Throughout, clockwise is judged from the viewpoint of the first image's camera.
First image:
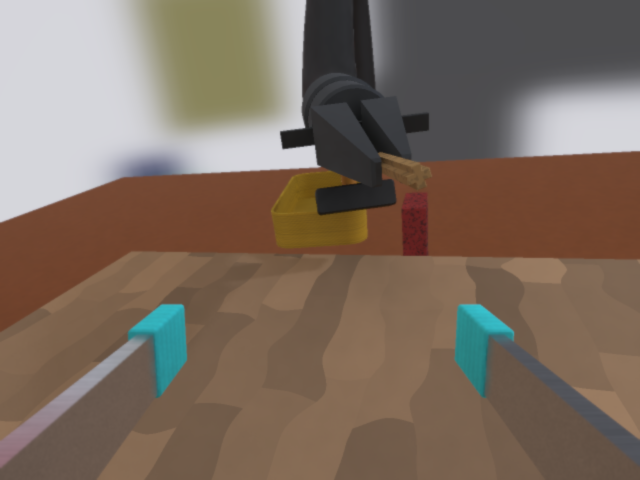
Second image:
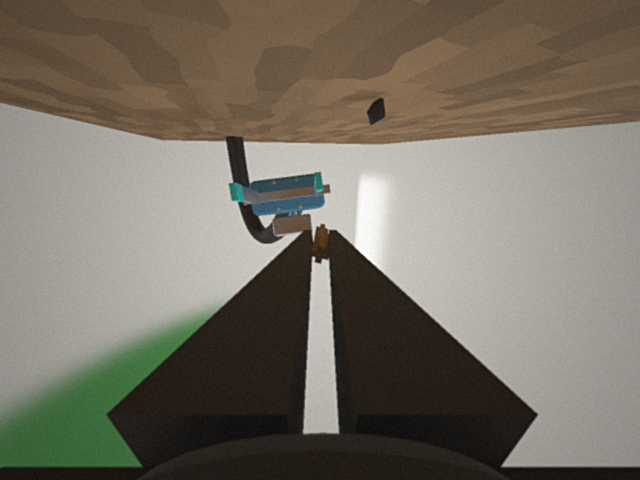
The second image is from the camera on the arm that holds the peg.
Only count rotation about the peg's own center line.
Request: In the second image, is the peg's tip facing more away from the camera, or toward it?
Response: away
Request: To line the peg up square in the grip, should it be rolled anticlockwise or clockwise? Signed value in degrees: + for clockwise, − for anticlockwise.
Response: 13
